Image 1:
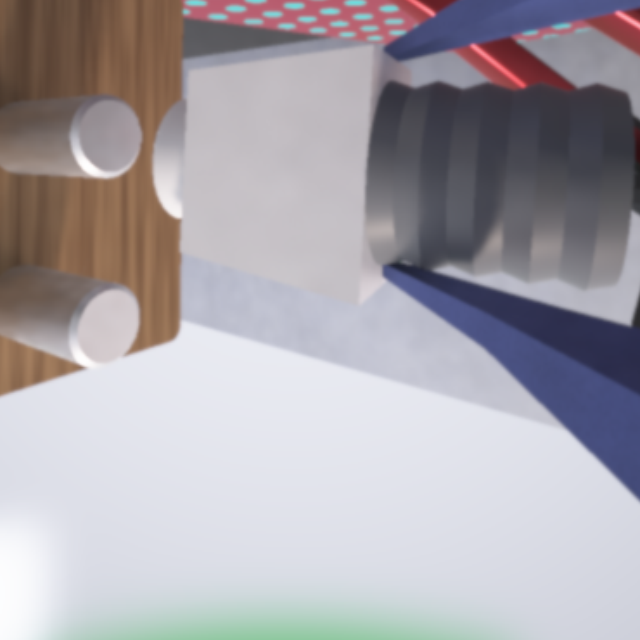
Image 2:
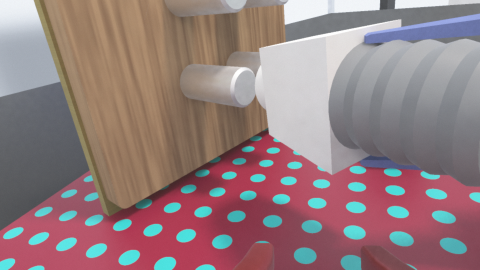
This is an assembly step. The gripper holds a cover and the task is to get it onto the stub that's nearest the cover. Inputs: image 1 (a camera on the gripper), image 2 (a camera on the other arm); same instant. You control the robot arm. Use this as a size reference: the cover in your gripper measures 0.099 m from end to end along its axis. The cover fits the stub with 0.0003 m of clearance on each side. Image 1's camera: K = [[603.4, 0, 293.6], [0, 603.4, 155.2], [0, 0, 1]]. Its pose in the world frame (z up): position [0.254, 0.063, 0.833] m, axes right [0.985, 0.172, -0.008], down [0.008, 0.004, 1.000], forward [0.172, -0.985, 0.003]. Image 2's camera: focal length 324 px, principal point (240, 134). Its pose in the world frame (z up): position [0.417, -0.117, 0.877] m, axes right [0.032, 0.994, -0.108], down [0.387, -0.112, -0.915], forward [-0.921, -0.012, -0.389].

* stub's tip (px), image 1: (110, 136)
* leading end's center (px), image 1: (186, 158)
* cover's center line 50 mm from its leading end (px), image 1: (376, 171)
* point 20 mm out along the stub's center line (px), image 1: (158, 135)
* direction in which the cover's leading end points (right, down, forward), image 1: [-0.93, -0.06, 0.36]
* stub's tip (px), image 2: (246, 87)
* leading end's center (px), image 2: (279, 83)
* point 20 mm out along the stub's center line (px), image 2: (273, 91)
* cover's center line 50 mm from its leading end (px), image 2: (360, 95)
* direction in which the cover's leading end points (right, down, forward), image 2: [-0.54, -0.23, 0.81]
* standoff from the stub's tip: 27 mm
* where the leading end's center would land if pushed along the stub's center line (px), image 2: (240, 79)
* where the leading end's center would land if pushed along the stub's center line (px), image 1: (122, 157)
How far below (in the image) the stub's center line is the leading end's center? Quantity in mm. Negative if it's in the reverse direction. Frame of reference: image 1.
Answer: 6
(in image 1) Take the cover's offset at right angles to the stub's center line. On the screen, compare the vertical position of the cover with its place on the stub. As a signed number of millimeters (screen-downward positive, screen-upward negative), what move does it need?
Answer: -6 mm
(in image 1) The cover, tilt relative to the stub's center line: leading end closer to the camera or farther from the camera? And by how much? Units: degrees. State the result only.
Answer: closer, 15 degrees
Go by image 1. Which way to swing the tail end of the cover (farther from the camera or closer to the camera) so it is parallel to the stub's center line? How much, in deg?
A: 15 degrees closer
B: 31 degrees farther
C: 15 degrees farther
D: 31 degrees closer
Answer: A
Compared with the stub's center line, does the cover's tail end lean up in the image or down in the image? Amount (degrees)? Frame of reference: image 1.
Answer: down, 3 degrees
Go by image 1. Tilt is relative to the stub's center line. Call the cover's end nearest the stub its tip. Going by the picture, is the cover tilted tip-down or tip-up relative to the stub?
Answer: tip-up
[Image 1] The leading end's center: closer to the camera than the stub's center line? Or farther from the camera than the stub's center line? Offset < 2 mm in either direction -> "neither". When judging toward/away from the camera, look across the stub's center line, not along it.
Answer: farther
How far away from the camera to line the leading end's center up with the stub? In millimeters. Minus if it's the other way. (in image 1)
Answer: -4
